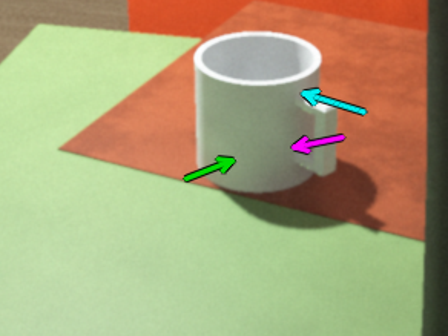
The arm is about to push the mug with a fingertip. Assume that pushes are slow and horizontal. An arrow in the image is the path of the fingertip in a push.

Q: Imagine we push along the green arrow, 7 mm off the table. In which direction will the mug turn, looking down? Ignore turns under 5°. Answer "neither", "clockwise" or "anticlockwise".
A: clockwise
